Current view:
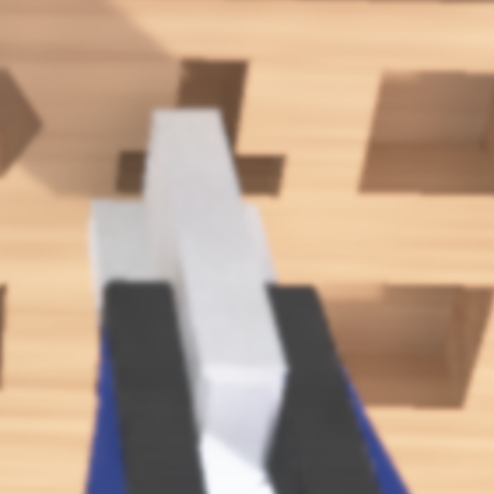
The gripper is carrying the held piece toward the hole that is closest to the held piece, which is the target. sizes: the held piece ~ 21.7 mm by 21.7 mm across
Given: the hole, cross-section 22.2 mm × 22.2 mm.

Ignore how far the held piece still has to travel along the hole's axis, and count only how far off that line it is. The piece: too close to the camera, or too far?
Too far

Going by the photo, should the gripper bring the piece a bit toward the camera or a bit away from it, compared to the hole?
A bit toward the camera, 3.8 mm.

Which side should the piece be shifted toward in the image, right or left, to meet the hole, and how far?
Right, 5.0 mm

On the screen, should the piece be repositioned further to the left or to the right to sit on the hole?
It should be repositioned further to the right.

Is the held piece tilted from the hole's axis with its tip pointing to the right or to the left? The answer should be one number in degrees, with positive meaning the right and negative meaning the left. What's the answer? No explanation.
0

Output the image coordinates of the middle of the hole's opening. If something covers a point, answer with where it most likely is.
[206, 129]

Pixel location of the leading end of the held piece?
[176, 172]

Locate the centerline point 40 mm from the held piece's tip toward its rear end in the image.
[226, 427]

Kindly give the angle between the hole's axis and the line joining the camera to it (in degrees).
39°

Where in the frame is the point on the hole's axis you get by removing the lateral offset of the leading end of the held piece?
[209, 142]

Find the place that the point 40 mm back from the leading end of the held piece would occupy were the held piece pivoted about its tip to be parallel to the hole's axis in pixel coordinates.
[227, 427]

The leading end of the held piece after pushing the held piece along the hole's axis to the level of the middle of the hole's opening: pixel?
[173, 158]

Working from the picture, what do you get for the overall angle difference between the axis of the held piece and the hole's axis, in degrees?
0°
